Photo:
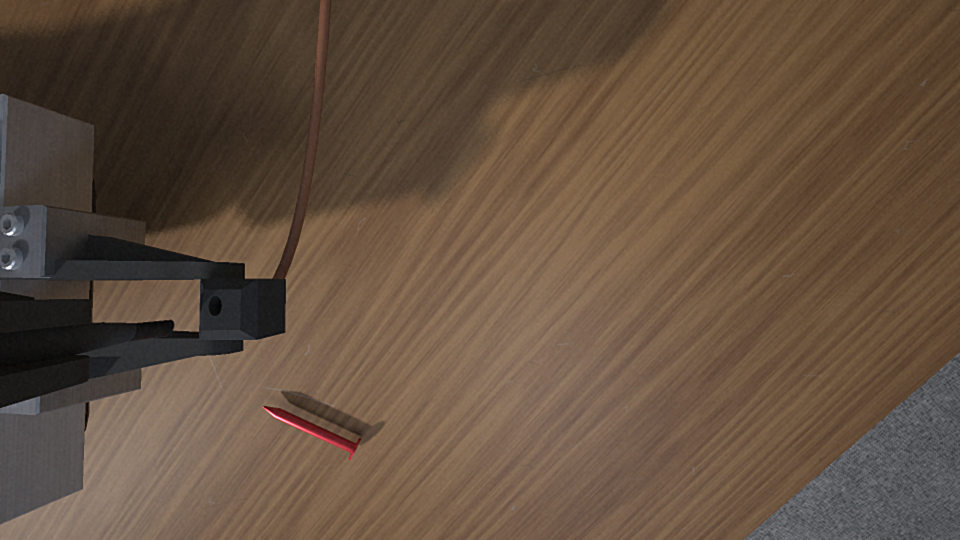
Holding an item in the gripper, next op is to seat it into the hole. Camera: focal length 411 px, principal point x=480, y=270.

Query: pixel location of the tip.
x=168, y=328

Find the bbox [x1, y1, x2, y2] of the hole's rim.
[208, 295, 221, 316]

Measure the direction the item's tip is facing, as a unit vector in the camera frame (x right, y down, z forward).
[0.04, 0.05, 1.00]

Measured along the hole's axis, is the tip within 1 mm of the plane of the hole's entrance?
yes

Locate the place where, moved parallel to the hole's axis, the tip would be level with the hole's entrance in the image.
x=169, y=327

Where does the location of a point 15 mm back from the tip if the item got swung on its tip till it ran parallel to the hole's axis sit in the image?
x=106, y=336

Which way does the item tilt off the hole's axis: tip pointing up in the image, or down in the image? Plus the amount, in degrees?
0.8° down

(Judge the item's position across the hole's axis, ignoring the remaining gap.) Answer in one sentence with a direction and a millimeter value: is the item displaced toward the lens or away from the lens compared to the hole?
It is displaced 10.4 mm away from the lens.

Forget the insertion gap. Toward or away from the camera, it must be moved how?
Toward the camera

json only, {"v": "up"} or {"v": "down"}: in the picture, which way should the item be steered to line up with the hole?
{"v": "up"}

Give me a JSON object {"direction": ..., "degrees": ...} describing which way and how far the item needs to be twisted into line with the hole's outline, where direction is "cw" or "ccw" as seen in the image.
{"direction": "ccw", "degrees": 26.1}

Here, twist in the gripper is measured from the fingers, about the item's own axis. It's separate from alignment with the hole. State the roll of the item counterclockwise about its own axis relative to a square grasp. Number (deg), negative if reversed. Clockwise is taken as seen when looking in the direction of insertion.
-26.1

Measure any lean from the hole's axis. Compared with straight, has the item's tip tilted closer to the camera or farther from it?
Closer to the camera.

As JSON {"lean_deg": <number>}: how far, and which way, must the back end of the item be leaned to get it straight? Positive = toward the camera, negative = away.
{"lean_deg": 2.5}
